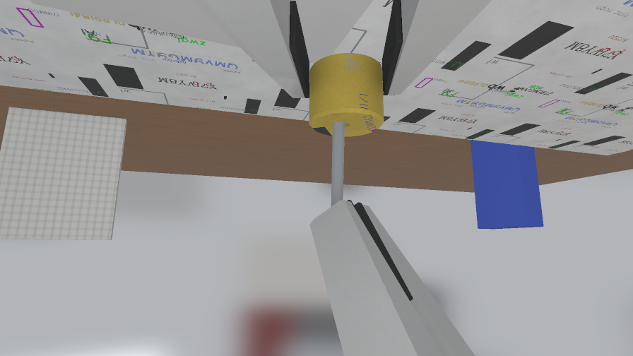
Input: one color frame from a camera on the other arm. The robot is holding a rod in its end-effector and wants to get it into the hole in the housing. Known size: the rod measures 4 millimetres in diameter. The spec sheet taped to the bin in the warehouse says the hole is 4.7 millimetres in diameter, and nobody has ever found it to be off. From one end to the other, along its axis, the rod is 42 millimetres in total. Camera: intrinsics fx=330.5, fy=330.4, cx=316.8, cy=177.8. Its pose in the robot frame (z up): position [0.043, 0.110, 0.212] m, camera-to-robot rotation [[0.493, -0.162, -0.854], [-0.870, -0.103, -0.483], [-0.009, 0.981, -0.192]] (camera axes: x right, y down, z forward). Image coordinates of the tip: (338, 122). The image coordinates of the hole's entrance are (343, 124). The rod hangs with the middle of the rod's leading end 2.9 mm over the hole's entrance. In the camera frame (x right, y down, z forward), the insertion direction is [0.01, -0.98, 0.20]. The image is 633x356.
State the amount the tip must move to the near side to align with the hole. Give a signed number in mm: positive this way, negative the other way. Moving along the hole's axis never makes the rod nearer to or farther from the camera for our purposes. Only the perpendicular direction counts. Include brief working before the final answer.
Tip at (338, 122), hole at (343, 124)
Gap along the axis ≈ 2.9 mm
Pushed straight in, it lands at (338, 114)
Its miss has a component of 10.8 px to the near side
Scale that way ≈ 1.05 px/mm
Offset = 10.8 / 1.05 = 10.3 mm
=> -10.3

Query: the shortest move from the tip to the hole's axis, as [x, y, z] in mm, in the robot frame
[-7.6, -7.1, 0.0]

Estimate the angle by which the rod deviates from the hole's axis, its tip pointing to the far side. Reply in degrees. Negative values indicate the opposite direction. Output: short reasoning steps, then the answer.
If it were straight, the rod would be seen about 69° from end-on
It's seen about 82° from end-on
Its rear end leans 82 - 69 = 13° to the far side, so its tip points to the near side
=> -13

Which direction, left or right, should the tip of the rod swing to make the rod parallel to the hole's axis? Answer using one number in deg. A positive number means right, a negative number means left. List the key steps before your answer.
Tip at (338, 122)
20 mm back along its center line: (337, 181)
If it were straight, that would be at (338, 180)
The difference has a component of 1.6 px left
At about 3.03 px/mm, that's 1.6 / 3.03 = 0.5 mm
Its rear end leans asin(0.5 / 20) = 1° that way, so its tip points right
=> -1

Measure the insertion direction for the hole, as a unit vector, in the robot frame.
[0.00, 0.00, -1.00]

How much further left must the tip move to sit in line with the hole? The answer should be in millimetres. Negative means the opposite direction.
-1.7

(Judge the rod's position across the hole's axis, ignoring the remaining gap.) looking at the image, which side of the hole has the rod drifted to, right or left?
left

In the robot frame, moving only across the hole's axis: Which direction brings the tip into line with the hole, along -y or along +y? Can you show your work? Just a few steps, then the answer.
Move right ≈ 1.7 mm, along [0.56, -0.83, 0.00]
Move to the far side ≈ 10.3 mm, along [-0.83, -0.56, 0.00]
y: 1.7 × -0.83 + 10.3 × -0.56 = -7.2 mm
=> -y

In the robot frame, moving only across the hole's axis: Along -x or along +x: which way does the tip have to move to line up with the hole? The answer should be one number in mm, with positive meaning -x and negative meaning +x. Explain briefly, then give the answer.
Move right ≈ 1.7 mm, along [0.56, -0.83, 0.00]
Move to the far side ≈ 10.3 mm, along [-0.83, -0.56, 0.00]
x: 1.7 × 0.56 + 10.3 × -0.83 = -7.6 mm
=> +7.6

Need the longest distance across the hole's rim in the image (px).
13 px

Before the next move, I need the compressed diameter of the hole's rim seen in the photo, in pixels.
4 px

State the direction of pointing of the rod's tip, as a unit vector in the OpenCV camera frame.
[0.02, -1.00, -0.04]

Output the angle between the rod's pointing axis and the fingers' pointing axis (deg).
39°

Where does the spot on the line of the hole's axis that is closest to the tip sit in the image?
(343, 132)
